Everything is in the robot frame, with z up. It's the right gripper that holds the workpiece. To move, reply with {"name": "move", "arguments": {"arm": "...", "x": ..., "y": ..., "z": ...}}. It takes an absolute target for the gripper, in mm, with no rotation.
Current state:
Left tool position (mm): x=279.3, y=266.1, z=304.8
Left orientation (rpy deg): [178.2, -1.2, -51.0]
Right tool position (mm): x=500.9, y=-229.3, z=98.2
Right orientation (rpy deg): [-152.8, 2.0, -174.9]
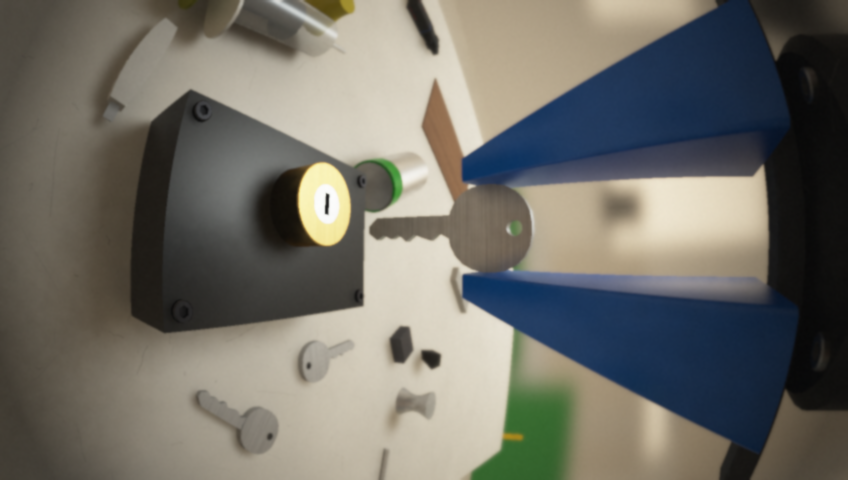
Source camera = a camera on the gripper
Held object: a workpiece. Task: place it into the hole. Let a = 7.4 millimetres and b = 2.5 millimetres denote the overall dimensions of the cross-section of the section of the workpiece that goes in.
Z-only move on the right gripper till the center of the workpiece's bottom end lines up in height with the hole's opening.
{"name": "move", "arguments": {"arm": "right", "x": 500.9, "y": -229.3, "z": 79.7}}
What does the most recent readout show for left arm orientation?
[178.2, -1.2, -51.0]
